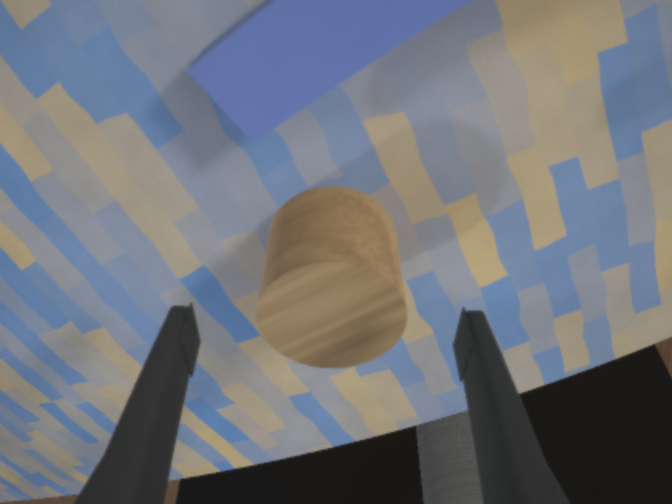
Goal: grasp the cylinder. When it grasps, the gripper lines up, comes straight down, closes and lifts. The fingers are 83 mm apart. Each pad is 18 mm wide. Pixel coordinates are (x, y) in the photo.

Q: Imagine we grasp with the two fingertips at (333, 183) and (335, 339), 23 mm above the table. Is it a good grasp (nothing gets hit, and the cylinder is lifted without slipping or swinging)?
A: Yes
